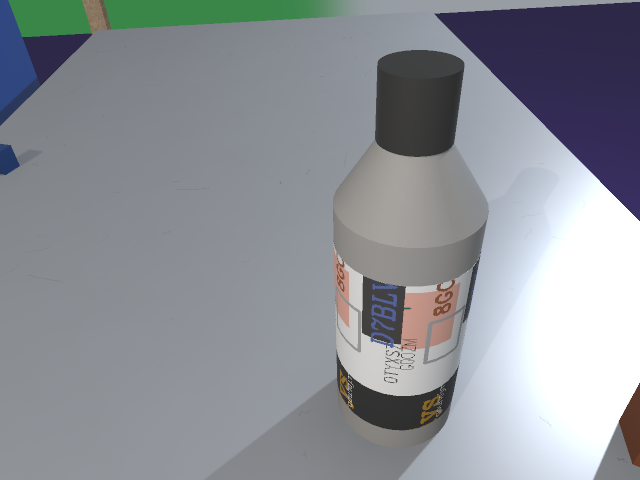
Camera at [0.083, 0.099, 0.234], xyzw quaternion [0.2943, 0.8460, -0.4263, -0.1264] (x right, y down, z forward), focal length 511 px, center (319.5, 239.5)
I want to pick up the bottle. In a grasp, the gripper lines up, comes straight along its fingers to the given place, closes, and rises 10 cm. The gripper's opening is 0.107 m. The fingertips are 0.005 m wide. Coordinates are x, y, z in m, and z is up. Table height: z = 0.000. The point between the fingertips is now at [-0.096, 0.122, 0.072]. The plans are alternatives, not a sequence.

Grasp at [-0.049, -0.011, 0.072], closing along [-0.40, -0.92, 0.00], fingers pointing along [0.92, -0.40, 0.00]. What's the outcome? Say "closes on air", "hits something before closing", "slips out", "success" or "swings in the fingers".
success

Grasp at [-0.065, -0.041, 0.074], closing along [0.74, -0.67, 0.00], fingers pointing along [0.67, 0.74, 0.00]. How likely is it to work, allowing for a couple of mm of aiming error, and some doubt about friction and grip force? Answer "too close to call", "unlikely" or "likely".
unlikely

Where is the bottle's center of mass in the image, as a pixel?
[401, 296]

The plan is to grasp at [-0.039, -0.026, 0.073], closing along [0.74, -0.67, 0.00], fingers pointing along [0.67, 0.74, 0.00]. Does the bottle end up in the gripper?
Yes

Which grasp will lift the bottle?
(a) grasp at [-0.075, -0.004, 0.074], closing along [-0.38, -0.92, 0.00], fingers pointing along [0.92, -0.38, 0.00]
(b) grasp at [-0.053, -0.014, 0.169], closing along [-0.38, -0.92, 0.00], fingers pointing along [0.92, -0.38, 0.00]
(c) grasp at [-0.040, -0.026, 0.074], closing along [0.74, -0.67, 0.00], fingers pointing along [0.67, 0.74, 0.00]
(c)

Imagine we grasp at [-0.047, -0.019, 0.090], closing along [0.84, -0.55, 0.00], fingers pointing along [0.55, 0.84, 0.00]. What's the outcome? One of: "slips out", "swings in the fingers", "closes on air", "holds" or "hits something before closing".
holds
